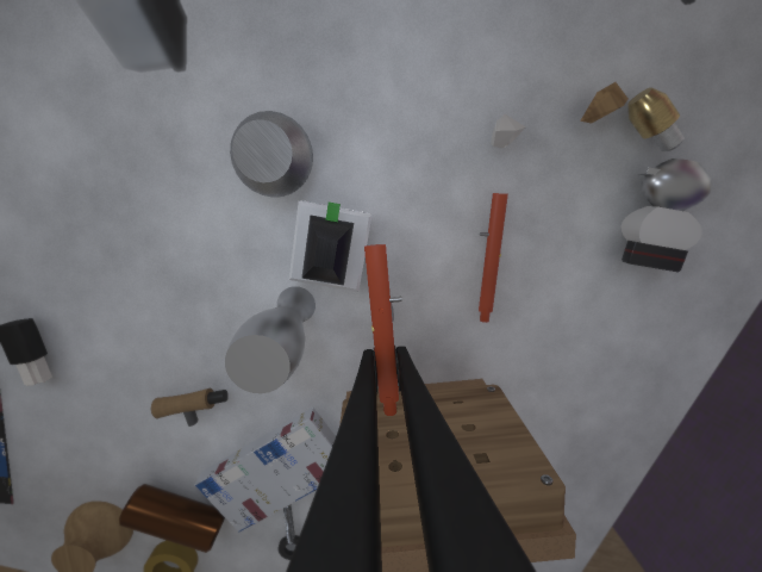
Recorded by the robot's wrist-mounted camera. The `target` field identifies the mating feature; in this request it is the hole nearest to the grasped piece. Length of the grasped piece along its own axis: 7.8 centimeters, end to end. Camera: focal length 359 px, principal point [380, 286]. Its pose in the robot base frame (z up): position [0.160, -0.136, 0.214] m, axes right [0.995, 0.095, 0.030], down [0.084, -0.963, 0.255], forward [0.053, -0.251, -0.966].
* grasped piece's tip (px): [390, 412]
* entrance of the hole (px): [392, 434]
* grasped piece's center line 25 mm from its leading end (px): [386, 363]
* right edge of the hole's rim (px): [398, 433]
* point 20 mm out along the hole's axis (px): [388, 396]
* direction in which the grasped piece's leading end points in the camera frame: [0.09, 0.96, 0.26]
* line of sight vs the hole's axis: 53 degrees
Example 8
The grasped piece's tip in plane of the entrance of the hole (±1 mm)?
no
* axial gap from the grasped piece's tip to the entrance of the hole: 0.0108 m
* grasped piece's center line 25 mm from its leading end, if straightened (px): [386, 363]
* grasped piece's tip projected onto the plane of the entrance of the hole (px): [392, 432]
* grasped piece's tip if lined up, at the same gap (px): [390, 414]
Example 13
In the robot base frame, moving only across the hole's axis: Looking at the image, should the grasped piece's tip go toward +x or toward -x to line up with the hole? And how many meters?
0.0000 m
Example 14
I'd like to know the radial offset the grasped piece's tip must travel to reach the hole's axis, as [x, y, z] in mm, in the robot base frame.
[0.0, 0.0, 1.2]
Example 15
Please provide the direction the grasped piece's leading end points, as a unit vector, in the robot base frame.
[0.18, -0.98, 0.00]
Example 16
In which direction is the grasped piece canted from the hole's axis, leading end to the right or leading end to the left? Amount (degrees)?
0 degrees
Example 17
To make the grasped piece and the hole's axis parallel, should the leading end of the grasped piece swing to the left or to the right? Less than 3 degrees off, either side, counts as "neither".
neither
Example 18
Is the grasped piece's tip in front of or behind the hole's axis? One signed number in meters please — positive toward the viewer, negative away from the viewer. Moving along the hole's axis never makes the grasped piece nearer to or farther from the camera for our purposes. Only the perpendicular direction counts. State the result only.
-0.0012
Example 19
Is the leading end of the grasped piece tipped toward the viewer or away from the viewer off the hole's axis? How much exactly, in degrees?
0 degrees
